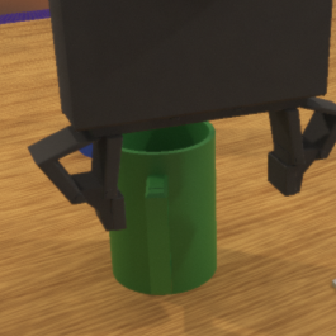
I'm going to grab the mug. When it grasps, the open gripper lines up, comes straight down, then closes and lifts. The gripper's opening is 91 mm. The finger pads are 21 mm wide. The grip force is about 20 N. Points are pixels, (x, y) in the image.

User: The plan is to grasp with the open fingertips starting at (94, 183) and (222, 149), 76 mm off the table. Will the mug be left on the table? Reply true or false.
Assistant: false
